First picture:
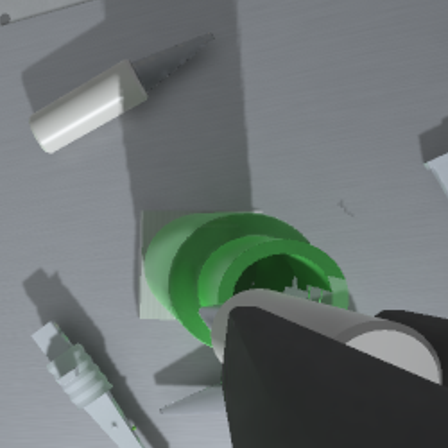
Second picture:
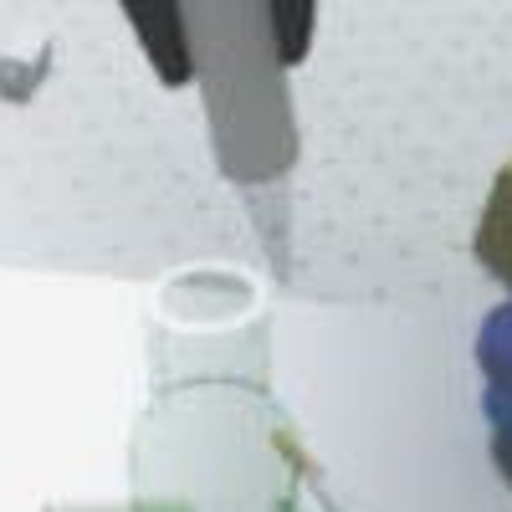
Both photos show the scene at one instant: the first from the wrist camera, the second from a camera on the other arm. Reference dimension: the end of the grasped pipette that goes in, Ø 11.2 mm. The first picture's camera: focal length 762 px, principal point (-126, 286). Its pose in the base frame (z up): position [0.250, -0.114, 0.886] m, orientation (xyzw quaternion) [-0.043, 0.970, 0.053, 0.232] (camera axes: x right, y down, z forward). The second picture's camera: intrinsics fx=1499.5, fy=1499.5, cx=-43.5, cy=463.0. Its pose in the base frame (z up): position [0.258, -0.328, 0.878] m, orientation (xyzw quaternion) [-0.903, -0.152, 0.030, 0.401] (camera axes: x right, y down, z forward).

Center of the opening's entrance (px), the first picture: (281, 299)
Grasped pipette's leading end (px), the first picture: (204, 311)
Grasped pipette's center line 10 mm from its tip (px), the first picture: (222, 319)
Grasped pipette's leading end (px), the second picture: (285, 283)
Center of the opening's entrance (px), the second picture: (206, 295)
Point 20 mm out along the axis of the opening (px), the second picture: (202, 200)
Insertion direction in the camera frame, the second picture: [0.14, 0.76, 0.63]
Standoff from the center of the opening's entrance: 0.9 mm
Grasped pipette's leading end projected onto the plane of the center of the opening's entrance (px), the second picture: (285, 288)
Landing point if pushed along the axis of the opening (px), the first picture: (203, 311)
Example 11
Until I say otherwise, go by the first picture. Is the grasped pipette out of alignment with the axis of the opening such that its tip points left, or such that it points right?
Left
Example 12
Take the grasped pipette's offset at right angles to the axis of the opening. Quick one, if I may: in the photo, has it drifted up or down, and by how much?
Down, 2.8 mm
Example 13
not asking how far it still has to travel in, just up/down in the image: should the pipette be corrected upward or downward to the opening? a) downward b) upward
b
